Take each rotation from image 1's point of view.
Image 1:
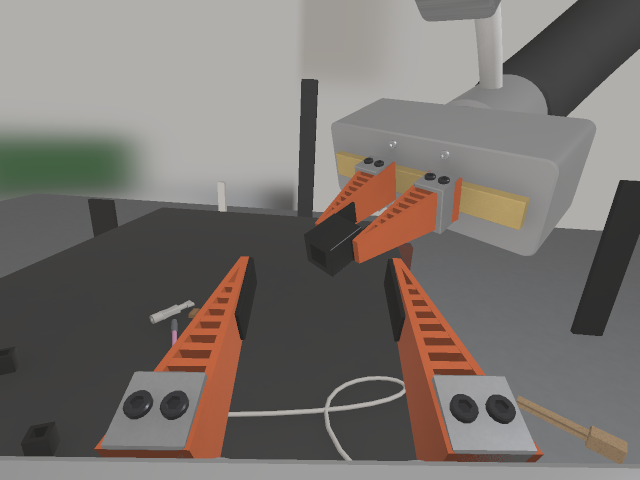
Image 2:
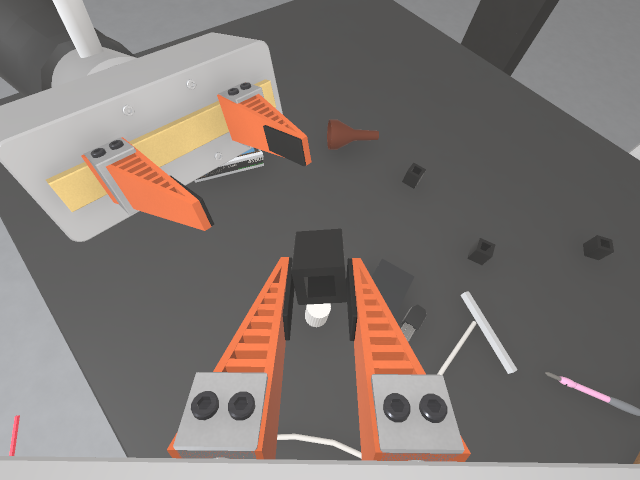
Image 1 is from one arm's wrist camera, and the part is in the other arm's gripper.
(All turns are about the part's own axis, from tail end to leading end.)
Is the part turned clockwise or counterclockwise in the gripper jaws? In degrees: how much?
Clockwise, 6°

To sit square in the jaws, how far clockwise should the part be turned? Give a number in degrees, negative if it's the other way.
-6
